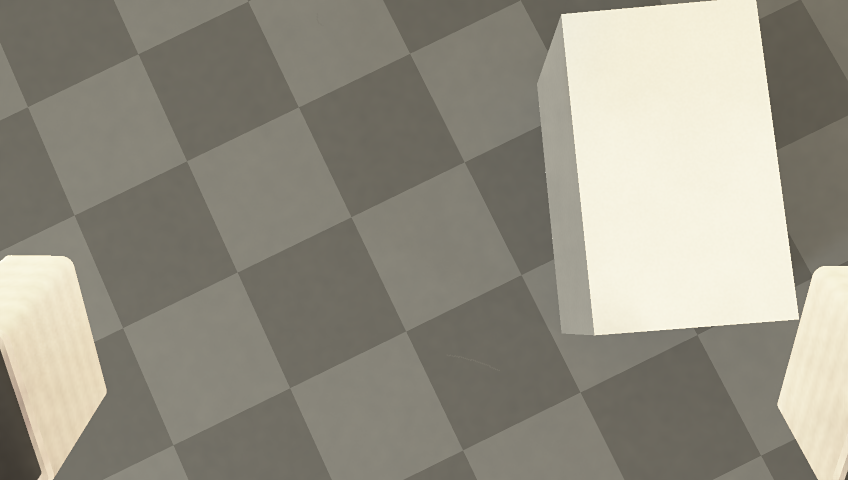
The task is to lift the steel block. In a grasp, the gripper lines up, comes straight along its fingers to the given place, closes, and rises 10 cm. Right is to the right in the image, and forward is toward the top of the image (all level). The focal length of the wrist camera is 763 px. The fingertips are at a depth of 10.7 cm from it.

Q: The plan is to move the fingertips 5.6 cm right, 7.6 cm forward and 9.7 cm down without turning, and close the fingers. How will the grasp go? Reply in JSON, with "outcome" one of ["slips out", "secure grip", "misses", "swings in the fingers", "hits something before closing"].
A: {"outcome": "swings in the fingers"}

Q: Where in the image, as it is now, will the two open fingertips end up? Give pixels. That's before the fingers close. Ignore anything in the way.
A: (469, 52) and (829, 53)

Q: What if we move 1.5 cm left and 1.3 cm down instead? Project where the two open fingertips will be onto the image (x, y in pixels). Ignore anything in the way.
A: (39, 328) and (659, 338)
